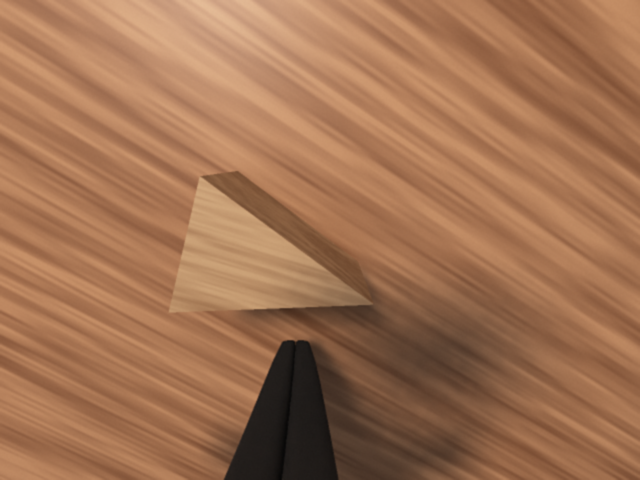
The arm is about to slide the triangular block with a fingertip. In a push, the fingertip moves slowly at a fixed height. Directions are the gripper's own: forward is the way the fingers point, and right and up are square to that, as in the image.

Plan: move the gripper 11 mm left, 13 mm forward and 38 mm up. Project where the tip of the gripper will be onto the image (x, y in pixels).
(267, 250)

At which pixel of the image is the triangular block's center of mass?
(261, 248)

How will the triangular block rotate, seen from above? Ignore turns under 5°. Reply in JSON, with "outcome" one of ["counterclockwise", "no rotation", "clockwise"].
{"outcome": "no rotation"}
